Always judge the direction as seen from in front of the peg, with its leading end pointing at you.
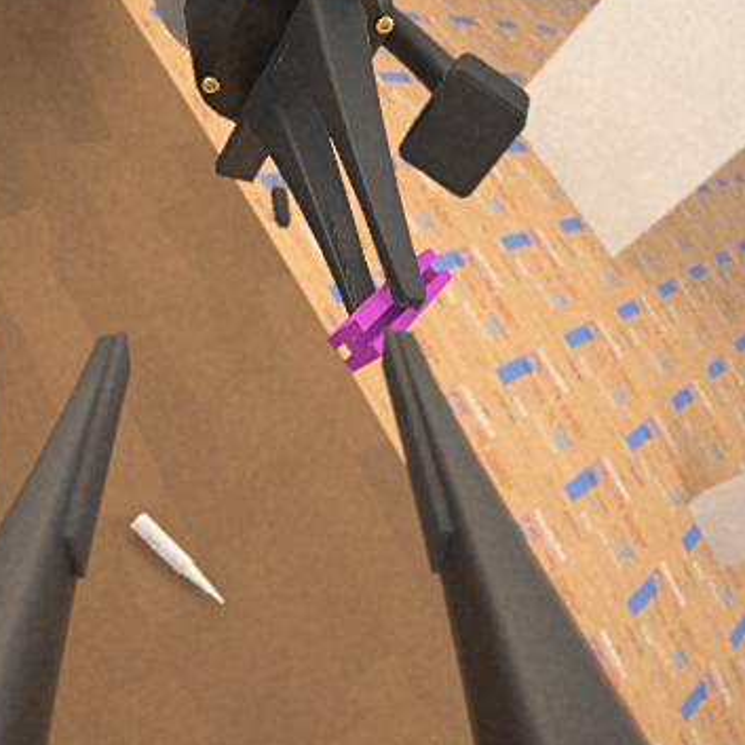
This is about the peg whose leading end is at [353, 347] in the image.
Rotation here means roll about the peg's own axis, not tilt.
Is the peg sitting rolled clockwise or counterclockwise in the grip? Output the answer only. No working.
clockwise
